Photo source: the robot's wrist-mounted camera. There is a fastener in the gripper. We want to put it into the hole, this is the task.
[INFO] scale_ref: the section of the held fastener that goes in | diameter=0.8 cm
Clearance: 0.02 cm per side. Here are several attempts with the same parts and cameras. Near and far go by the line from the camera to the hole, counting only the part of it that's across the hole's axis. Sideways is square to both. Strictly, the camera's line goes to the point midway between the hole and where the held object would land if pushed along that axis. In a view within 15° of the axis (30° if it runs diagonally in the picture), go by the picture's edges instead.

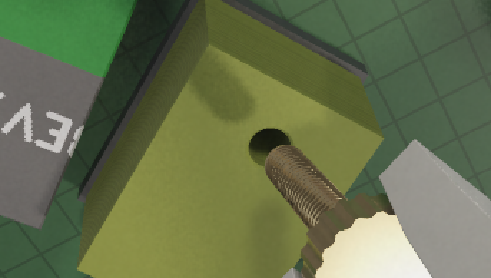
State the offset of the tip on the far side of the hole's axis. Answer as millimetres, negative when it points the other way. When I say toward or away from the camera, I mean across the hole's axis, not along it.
-2.8
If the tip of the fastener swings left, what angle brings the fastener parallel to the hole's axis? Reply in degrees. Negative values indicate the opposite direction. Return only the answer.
-11
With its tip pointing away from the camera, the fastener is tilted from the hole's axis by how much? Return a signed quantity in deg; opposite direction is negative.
6
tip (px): [284, 164]
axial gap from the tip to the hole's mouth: 13.1 mm

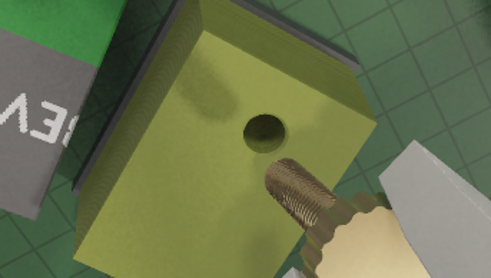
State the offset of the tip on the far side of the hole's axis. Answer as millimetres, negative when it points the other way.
1.8
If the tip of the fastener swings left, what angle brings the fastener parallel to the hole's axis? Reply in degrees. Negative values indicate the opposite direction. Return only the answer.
-11
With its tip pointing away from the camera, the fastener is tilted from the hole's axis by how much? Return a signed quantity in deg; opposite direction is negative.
8
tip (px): [283, 177]
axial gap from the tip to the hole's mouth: 16.6 mm

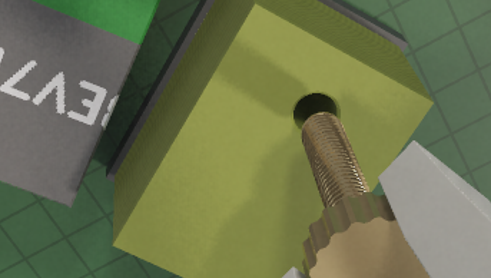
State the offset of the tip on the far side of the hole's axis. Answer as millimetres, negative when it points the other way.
0.0
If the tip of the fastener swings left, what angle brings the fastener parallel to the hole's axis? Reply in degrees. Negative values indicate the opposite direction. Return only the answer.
0
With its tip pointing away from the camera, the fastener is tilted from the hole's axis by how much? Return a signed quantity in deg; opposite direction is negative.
0
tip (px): [321, 131]
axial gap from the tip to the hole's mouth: 7.6 mm

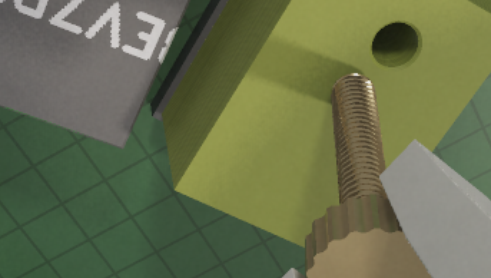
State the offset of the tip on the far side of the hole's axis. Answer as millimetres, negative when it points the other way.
2.9
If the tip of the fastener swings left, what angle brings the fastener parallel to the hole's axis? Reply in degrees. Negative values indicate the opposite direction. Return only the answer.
11
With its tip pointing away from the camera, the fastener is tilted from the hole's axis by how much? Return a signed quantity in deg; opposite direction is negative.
-1
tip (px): [353, 91]
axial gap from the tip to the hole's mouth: 0.8 mm
